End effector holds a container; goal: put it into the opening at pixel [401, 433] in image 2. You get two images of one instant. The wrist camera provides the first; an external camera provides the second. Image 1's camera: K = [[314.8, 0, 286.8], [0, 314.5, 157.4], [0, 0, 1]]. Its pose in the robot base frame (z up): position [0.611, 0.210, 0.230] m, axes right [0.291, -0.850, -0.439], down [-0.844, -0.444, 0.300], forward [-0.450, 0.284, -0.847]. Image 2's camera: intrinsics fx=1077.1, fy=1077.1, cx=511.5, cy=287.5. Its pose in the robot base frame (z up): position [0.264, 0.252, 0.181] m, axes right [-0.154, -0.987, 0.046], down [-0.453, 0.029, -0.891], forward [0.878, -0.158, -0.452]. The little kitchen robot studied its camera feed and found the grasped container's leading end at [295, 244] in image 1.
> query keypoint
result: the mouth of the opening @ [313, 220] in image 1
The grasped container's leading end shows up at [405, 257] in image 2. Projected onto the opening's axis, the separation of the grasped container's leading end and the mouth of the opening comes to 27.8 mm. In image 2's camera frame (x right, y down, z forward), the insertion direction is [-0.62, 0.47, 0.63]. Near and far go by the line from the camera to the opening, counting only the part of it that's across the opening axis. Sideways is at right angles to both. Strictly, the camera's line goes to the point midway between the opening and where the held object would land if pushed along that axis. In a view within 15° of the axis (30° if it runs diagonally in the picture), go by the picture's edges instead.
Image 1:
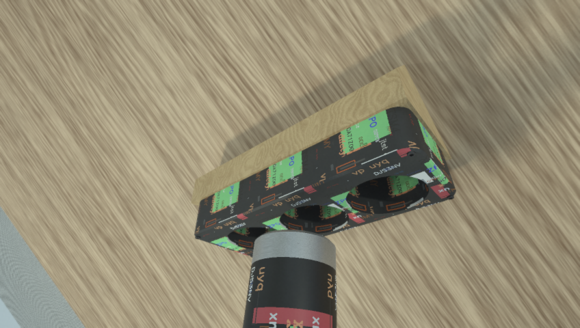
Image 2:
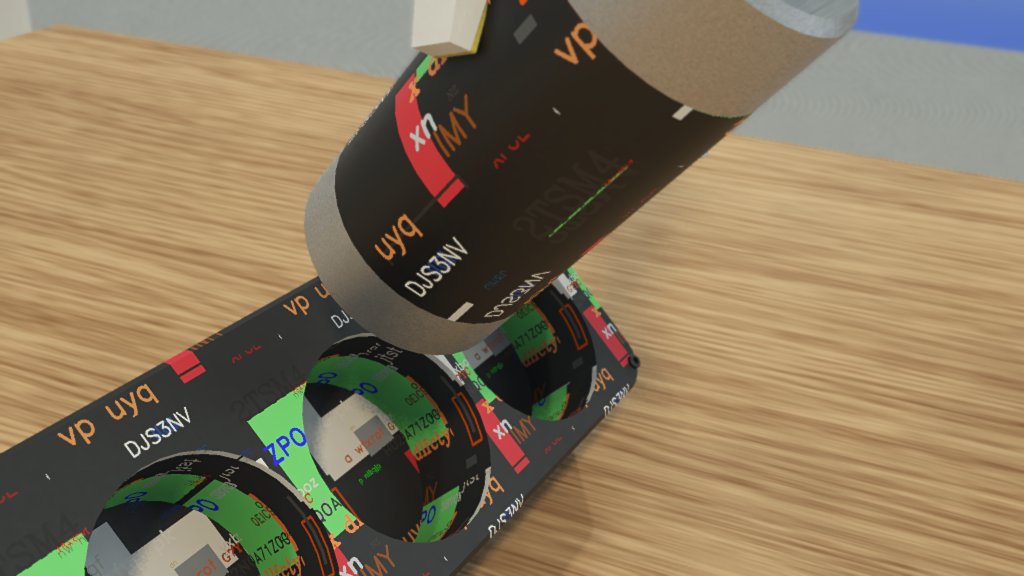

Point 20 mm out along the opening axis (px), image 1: [315, 247]
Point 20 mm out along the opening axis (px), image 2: [452, 398]
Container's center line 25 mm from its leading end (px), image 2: [465, 195]
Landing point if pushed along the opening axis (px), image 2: [339, 314]
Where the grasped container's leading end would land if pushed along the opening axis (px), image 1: [294, 203]
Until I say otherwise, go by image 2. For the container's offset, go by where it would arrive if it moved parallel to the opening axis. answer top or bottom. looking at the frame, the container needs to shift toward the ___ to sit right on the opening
bottom
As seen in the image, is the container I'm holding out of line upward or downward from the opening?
upward
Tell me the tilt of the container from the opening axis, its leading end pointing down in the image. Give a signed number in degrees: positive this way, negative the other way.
3
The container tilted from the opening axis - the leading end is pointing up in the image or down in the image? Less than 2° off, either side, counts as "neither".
Down
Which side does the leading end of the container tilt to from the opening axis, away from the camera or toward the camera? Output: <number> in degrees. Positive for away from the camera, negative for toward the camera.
3
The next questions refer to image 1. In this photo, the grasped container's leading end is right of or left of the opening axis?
Left
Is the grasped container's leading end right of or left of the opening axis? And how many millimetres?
13.4 mm left
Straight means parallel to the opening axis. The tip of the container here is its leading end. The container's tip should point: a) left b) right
a
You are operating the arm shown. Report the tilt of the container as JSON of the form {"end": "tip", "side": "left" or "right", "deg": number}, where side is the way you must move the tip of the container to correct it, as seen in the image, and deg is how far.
{"end": "tip", "side": "left", "deg": 4}
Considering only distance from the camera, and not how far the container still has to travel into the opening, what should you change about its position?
Move it farther from the camera
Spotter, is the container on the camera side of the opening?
Yes
